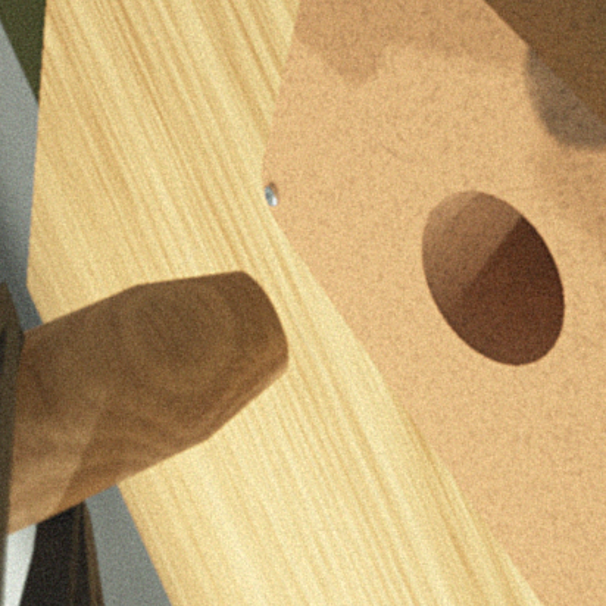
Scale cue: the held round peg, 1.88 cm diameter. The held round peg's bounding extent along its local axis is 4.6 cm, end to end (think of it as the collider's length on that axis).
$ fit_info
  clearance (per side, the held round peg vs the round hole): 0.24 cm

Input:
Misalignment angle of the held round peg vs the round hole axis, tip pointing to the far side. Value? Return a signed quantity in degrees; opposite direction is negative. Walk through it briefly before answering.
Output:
Tip at [257, 323]
20 mm back along its center line: [96, 396]
If it were straight, that would be at [96, 396]
The difference has a component of 0.0 px to the near side
At about 1.23 px/mm, that's 0.0 / 1.23 = 0.0 mm
Its back end leans asin(0.0 / 20) = 0° that way
So: 0
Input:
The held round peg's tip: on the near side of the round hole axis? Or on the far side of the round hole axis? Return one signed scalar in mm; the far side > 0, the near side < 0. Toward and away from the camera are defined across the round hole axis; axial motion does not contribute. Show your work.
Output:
Tip at [257, 323], round hole at [485, 280]
Gap along the axis ≈ 31.7 mm
Pushed straight in, it lands at [482, 221]
Its miss has a component of 23.3 px to the near side
Scale that way ≈ 5.56 px/mm
Offset = 23.3 / 5.56 = 4.2 mm
So: -4.2
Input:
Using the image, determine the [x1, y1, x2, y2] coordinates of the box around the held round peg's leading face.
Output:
[228, 270, 289, 376]
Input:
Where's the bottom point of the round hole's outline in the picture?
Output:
[526, 365]
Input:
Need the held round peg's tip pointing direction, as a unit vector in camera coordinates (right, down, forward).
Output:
[0.89, -0.41, 0.19]
